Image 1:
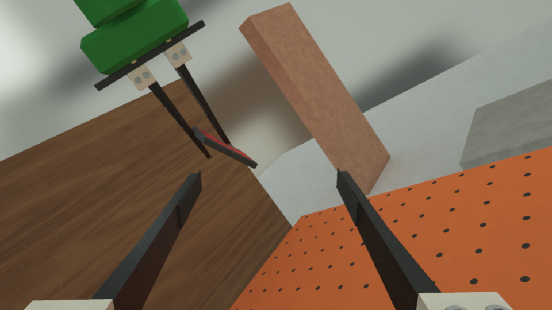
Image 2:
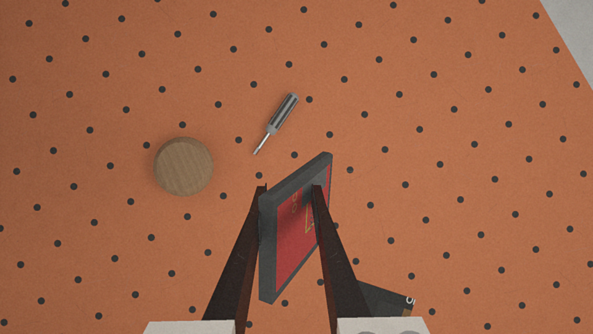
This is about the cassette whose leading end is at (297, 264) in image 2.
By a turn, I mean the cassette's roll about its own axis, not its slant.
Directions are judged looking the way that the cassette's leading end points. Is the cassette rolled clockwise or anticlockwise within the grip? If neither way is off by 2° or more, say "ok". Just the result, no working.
Clockwise
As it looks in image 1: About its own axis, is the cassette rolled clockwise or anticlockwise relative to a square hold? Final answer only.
Anticlockwise
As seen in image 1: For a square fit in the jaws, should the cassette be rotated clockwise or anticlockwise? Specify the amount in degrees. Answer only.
Clockwise, 27°
